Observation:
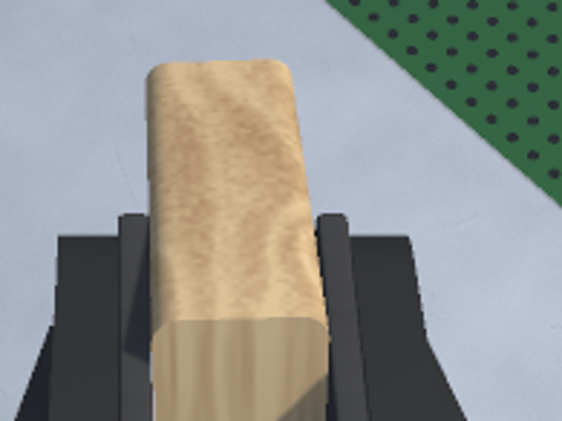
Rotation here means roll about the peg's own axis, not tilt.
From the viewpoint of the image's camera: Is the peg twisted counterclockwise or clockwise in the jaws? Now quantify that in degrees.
counterclockwise, 2°
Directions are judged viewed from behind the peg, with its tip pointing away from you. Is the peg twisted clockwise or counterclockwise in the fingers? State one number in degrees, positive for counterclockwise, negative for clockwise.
2
